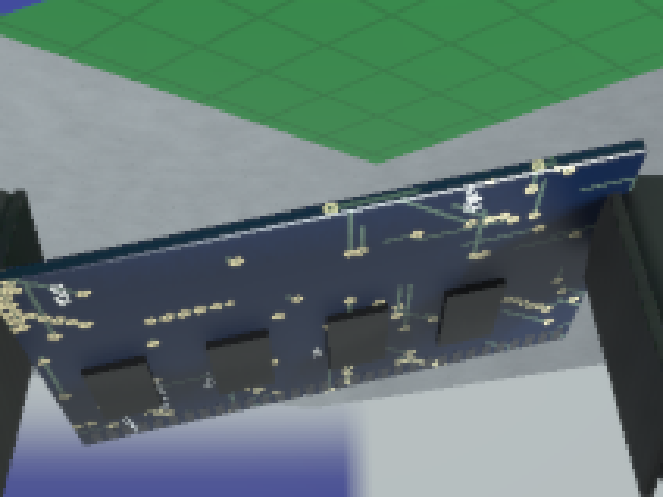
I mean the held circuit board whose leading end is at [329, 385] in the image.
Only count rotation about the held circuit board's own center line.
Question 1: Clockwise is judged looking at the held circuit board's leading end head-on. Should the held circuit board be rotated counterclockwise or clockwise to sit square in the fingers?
counterclockwise
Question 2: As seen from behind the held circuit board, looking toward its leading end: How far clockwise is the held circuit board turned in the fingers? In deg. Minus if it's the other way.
-12
